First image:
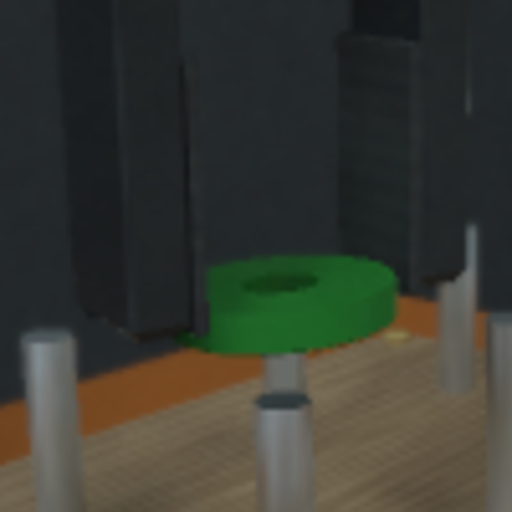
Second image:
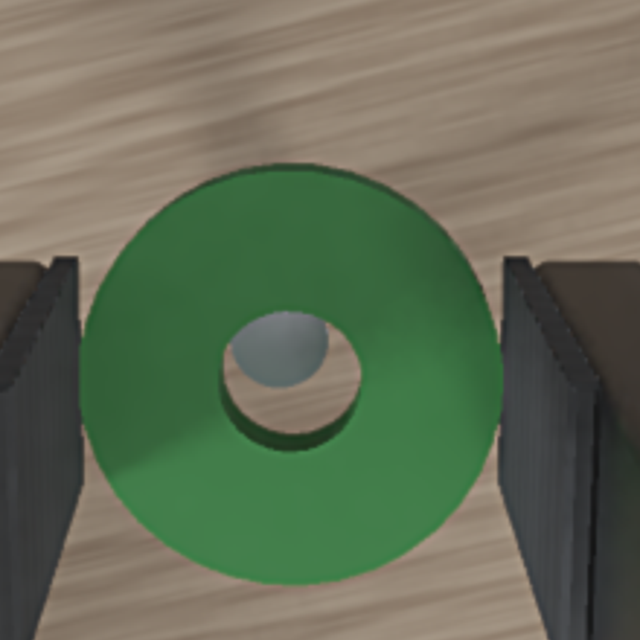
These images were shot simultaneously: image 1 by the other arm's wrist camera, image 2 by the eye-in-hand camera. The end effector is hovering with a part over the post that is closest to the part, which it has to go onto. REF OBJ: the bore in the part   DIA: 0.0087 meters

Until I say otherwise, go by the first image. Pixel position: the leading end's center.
(283, 321)
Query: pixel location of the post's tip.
(282, 400)
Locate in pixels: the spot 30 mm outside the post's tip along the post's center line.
(271, 136)
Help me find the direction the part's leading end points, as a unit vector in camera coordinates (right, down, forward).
[0.06, 0.96, 0.27]
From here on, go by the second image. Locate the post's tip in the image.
(279, 340)
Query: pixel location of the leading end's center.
(292, 365)
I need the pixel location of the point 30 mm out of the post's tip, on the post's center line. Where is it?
(276, 474)
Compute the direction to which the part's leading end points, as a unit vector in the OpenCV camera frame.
[0.04, -0.17, 0.98]
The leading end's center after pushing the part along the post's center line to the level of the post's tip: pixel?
(292, 333)
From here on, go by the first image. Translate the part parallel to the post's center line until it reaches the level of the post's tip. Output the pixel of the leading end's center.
(286, 398)
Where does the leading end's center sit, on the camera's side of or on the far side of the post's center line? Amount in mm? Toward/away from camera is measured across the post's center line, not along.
Far side, 0.9 mm
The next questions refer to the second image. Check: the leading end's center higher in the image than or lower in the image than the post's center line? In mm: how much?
Higher, 0.5 mm
